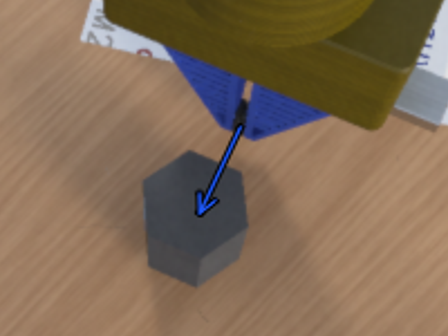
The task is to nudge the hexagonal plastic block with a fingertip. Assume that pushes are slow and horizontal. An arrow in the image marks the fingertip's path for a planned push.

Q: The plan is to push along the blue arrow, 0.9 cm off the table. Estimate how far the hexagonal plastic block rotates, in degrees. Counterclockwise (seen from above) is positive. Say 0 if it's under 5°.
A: 0
